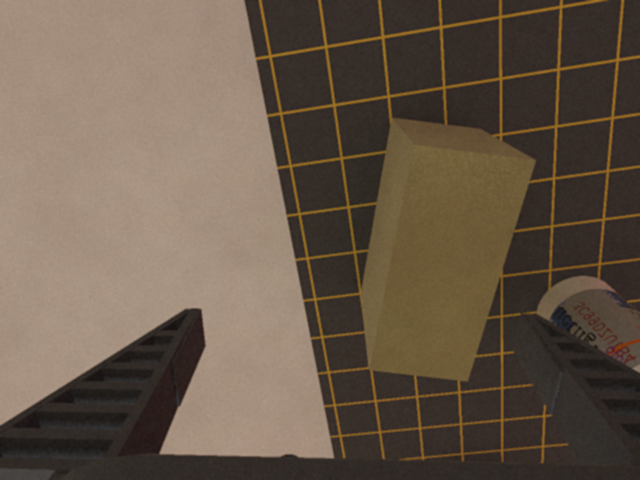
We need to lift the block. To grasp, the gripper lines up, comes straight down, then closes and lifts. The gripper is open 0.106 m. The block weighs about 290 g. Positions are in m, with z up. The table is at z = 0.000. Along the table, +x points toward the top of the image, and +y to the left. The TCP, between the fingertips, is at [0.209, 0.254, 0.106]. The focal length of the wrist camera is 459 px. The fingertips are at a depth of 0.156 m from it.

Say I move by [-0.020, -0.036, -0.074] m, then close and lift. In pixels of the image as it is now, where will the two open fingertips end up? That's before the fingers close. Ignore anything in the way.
[316, 279] and [527, 282]

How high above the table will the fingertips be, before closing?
0.032 m

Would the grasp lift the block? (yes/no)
yes

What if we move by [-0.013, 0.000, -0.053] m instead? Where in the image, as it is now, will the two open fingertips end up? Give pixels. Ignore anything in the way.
[236, 286] and [469, 289]

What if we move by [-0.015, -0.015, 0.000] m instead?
[249, 363] and [551, 369]

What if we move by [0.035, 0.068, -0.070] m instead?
[88, 174] and [320, 176]

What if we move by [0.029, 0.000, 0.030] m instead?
[162, 299] and [579, 305]

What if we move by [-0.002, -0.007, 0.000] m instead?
[223, 331] and [535, 337]

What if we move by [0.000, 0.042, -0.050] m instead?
[139, 262] and [378, 265]

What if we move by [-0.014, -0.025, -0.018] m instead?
[283, 331] and [558, 336]
